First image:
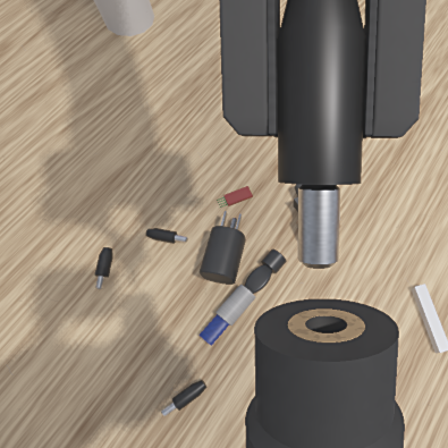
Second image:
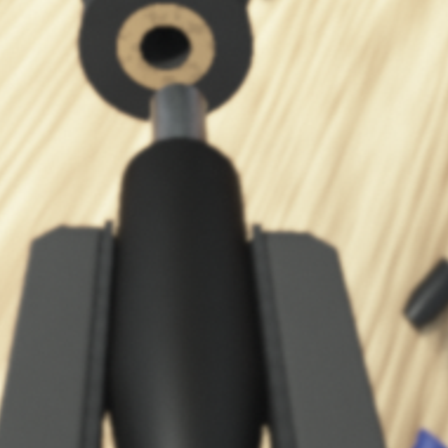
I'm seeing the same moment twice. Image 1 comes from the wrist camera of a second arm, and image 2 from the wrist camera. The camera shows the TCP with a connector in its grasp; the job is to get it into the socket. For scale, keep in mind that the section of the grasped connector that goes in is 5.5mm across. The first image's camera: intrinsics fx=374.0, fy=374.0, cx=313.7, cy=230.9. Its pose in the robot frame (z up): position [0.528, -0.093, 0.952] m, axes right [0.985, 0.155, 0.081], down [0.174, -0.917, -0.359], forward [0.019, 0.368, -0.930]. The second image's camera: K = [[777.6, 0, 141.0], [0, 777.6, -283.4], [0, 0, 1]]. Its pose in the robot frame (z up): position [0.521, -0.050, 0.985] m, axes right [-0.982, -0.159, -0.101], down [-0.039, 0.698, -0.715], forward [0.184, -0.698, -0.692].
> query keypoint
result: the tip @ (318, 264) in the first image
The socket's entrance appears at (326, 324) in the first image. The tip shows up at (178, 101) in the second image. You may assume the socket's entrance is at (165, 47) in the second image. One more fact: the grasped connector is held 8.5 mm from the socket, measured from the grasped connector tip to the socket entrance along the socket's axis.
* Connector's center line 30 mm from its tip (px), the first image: (322, 22)
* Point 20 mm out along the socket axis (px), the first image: (329, 178)
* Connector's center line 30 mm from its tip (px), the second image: (187, 436)
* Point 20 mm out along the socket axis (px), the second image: (166, 194)
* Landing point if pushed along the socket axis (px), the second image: (176, 47)
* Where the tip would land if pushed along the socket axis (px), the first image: (317, 324)

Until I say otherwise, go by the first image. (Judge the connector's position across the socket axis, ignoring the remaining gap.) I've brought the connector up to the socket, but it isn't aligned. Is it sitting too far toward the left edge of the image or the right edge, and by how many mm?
The left edge, 1.2 mm

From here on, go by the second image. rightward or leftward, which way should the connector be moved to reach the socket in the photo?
leftward

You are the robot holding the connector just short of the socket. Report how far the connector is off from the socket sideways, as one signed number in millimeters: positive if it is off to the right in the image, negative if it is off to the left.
+1.2 mm
